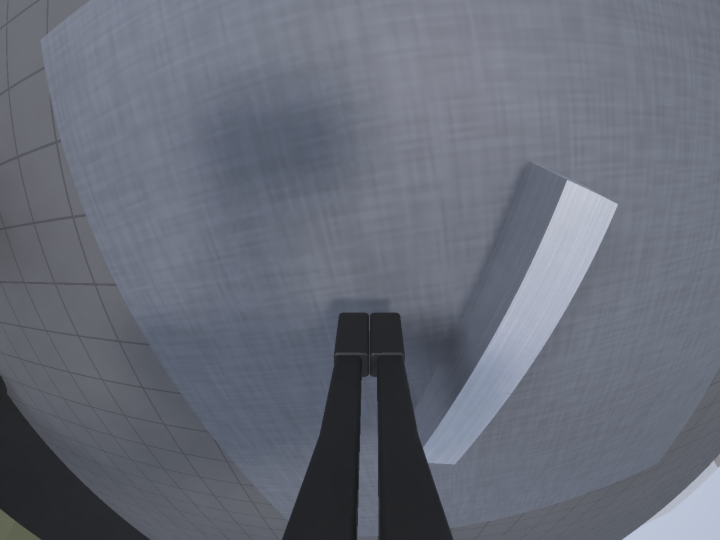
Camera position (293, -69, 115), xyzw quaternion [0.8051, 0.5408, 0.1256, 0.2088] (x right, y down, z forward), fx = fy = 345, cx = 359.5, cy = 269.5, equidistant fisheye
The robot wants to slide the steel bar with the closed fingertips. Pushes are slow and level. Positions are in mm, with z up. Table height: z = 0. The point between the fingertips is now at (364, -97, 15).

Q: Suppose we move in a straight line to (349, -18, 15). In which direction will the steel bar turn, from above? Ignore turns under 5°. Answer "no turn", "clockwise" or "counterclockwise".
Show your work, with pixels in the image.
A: The push goes from (369, 323) to (566, 215).
In the image, it goes mostly right.
The center of mass is at (494, 344).
The push's line passes above the center of mass.
Pushing right, above the center of mass, turns it clockwise.
Answer: clockwise

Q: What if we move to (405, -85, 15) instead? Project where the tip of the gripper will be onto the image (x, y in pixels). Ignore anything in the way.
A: (431, 384)
